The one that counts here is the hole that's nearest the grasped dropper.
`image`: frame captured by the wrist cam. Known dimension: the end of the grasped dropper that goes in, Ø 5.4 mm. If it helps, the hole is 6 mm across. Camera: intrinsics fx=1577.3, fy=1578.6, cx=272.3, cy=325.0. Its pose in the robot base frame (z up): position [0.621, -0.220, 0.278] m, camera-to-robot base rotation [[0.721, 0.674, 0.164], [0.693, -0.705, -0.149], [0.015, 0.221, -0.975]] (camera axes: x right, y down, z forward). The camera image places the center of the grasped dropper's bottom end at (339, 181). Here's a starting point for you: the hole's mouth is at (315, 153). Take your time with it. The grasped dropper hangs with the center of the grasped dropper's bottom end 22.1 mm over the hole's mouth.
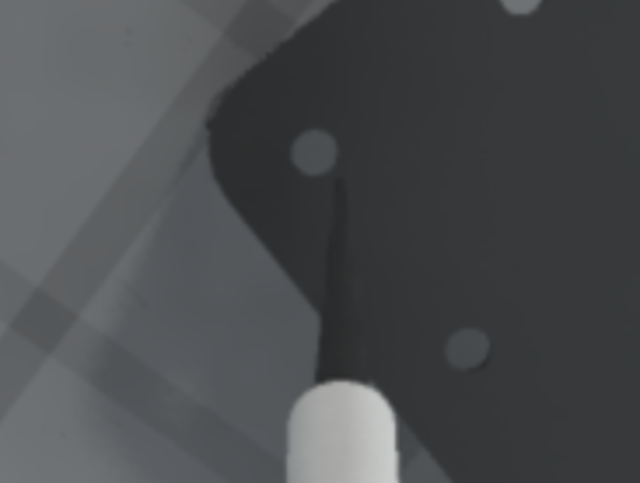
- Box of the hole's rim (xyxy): [291, 130, 338, 177]
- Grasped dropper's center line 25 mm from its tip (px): (340, 293)
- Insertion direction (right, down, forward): [-0.02, -0.22, 0.98]
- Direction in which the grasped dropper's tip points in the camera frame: [0.03, -0.52, 0.86]
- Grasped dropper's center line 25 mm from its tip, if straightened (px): (354, 215)
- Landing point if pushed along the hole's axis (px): (329, 158)

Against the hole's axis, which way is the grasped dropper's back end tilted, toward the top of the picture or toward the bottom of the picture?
Down

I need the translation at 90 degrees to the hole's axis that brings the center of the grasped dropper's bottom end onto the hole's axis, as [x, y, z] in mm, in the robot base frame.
[-1.8, -0.9, 0.0]

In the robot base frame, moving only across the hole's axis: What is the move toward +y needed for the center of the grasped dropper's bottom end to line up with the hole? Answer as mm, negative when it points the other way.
-0.9

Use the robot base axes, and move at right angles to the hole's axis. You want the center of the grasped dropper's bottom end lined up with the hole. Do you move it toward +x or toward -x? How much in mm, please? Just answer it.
1.8 mm -x

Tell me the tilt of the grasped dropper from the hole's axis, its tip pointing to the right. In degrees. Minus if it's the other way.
3

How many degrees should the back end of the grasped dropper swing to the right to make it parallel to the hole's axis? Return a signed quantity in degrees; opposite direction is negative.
3
